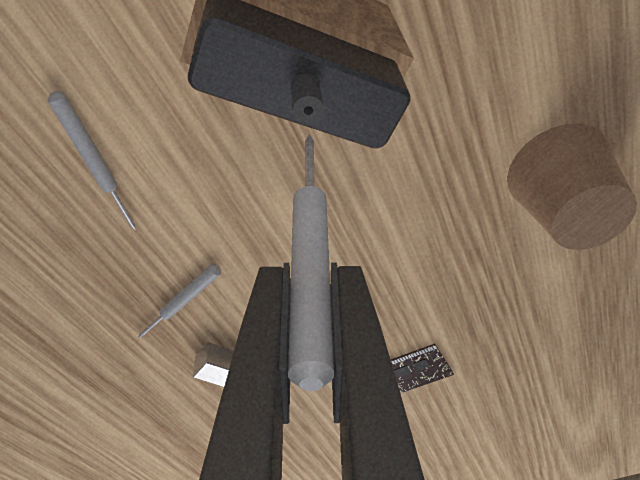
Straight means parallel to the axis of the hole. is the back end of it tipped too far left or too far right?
left

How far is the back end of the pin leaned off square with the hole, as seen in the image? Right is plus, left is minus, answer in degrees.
-4°

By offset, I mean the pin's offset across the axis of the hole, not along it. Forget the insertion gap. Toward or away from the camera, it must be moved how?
Toward the camera

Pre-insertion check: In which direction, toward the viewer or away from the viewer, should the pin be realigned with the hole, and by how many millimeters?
Toward the viewer, 3.3 mm

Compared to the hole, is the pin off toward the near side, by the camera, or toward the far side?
Toward the far side, 3.3 mm.
